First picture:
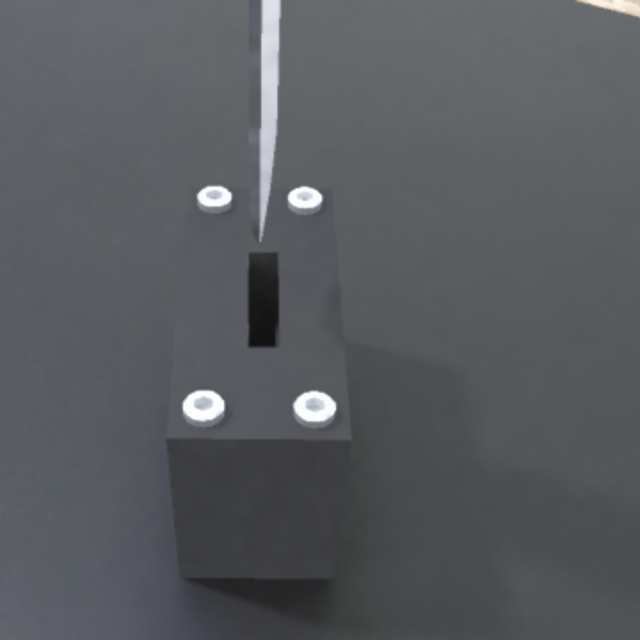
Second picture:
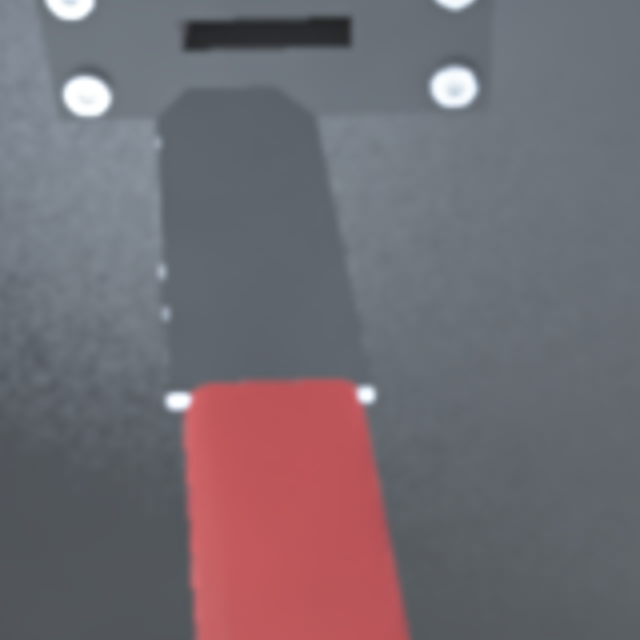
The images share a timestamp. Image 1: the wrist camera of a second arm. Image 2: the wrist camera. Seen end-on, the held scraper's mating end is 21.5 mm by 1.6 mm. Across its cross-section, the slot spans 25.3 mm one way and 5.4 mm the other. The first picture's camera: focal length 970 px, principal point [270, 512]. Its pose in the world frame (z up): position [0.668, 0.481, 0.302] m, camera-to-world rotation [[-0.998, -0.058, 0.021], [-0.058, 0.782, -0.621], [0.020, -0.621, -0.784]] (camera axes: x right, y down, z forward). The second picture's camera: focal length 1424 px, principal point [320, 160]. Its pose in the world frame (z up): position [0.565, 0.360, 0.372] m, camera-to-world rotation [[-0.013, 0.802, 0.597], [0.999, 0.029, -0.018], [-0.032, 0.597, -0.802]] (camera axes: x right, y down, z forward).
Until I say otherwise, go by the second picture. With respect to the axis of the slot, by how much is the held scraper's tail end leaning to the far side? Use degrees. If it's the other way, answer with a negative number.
-1
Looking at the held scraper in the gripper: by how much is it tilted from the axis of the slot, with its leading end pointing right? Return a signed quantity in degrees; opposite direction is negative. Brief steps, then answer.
Leading end at [232, 89]
50 mm back along its center line: [264, 338]
If it were straight, that would be at [195, 341]
The difference has a component of 67.1 px right
At about 9.06 px/mm, that's 67.1 / 9.06 = 7.4 mm
Its tail end leans asin(7.4 / 50) = 9° that way, so its leading end points left
Answer: -9
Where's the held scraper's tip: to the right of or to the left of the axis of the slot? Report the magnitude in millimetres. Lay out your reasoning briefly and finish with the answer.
Leading end at [232, 89], slot at [265, 33]
Gap along the axis ≈ 14.0 mm
Pushed straight in, it lands at [240, 36]
Its miss has a component of 24.7 px left
Scale that way ≈ 6.84 px/mm
Offset = 24.7 / 6.84 = 3.6 mm
Answer: Left, 3.6 mm
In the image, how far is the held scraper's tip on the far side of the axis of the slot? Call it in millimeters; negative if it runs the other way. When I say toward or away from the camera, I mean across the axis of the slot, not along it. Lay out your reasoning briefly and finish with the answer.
The second picture: leading end at [232, 89], slot at [265, 33]
The first picture: leading end at [263, 215], slot at [263, 297]
Let g be the gap along the axis, d the offset away from the second picture's camera, and s the offset to the right in the second picture
s ≈ -3.6 mm
In the second picture it looks 8.2 mm out along the axis: 0.53 g + 0.85 d + 0.01 s = 8.2
In the first picture it looks 13.2 mm out along the axis: 0.78 g + 0.11 d - 0.62 s = 13.2
Solving: g = 13.9 mm, d = 1.0 mm
Answer: 1.0
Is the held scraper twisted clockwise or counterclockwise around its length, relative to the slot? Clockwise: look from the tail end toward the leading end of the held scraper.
Clockwise
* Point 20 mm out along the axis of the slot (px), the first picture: [265, 196]
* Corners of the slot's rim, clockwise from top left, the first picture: [248, 252], [278, 252], [279, 347], [247, 347]
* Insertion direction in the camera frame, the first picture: [-0.02, 0.62, 0.78]
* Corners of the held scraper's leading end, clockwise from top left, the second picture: [188, 87], [276, 86], [276, 91], [188, 92]
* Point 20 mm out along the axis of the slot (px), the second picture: [256, 111]
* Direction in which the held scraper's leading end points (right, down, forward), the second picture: [-0.12, -0.59, 0.80]
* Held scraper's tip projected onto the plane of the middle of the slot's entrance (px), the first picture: [261, 284]
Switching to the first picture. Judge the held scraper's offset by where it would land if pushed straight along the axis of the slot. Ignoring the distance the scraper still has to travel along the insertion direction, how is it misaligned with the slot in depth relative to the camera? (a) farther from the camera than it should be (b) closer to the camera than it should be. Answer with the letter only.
a
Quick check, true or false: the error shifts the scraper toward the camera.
False
